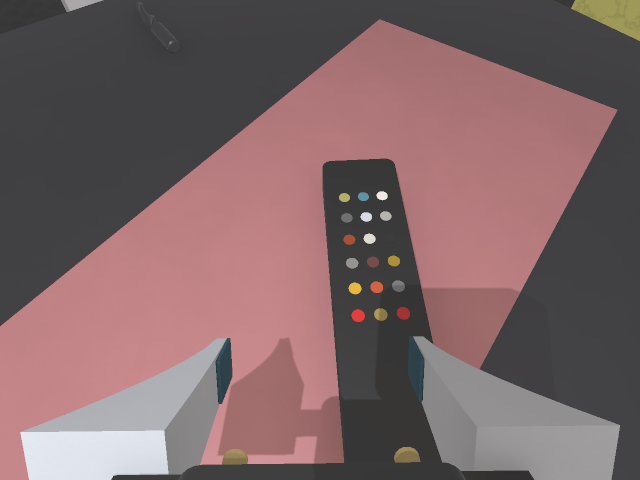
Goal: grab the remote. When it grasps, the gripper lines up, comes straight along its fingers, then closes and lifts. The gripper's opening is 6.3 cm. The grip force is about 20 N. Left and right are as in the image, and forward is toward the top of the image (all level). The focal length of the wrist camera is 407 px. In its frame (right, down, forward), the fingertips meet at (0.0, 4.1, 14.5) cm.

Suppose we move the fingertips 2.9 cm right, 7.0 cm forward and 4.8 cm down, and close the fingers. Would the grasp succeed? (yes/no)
no

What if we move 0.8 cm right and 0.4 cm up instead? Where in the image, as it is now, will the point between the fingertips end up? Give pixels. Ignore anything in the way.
(342, 352)

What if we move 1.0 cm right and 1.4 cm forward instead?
(346, 319)

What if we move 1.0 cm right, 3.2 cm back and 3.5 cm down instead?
(347, 465)

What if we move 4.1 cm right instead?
(434, 355)
